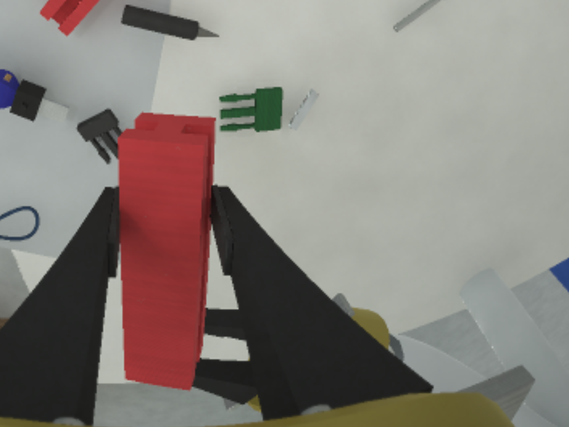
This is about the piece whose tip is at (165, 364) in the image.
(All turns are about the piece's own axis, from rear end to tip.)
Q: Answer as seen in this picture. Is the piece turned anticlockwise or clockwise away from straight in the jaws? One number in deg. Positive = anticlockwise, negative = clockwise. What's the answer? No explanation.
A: -15

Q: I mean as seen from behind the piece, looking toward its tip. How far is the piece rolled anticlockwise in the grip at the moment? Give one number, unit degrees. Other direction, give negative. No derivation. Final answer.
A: -15

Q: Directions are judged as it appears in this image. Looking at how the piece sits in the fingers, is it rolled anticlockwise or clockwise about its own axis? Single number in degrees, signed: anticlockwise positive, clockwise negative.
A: -15
